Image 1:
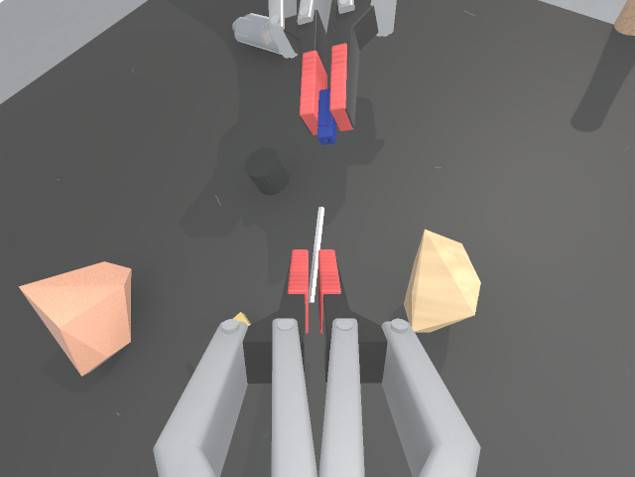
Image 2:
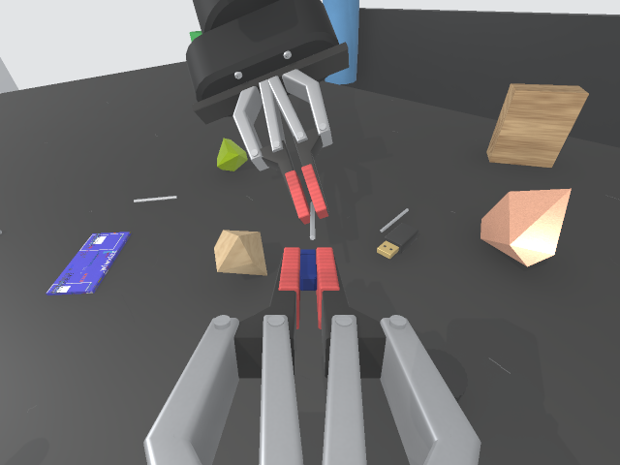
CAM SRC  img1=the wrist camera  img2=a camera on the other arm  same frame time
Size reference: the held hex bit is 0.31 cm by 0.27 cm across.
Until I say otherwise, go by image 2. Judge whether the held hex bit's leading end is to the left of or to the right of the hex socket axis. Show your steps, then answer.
Leading end at (312, 238), hex socket at (308, 256)
Gap along the axis ≈ 29.6 mm
Pushed straight in, it lands at (313, 264)
Its miss has a component of 5.4 px to the right
Scale that way ≈ 2.15 px/mm
Offset = 5.4 / 2.15 = 2.5 mm
Answer: right

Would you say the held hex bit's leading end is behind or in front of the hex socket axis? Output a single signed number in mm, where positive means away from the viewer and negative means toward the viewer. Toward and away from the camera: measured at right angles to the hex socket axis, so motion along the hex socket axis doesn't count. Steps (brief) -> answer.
Image 2: leading end at (312, 238), hex socket at (308, 256)
Image 1: leading end at (321, 207), hex socket at (326, 140)
Let g be the gap along the axis, d the offset away from image 2's camera, and s the offset to the right in image 2
s ≈ 2.5 mm
In image 2 it looks 9.9 mm out along the axis: 0.46 g - 0.89 d + 0.02 s = 9.9
In image 1 it looks 28.4 mm out along the axis: 0.88 g + 0.46 d + 0.13 s = 28.4
Solving: g = 29.7 mm, d = 4.3 mm
Answer: +4.3

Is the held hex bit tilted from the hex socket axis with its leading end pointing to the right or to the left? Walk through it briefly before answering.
Leading end at (312, 238)
30 mm back along its center line: (312, 212)
If it were straight, that would be at (311, 218)
The difference has a component of 1.4 px to the right
At about 1.57 px/mm, that's 1.4 / 1.57 = 0.9 mm
Its tail end leans asin(0.9 / 30) = 2° that way, so its leading end points to the left
Answer: left

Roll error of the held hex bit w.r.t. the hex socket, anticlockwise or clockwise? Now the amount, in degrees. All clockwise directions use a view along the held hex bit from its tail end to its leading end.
Unclear from this view: probably between 26° clockwise and 14° anticlockwise. I'd look again from closer, or from another side.

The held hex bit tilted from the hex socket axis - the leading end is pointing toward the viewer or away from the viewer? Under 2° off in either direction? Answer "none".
away

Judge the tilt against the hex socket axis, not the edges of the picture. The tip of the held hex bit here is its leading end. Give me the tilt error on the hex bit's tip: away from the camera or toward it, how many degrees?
Away from the camera, 9°
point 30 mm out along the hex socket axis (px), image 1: (324, 205)
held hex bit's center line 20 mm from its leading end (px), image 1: (316, 250)
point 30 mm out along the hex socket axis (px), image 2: (307, 230)
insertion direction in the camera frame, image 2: [0.00, 0.42, -0.91]
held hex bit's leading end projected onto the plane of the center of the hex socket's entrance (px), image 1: (323, 146)
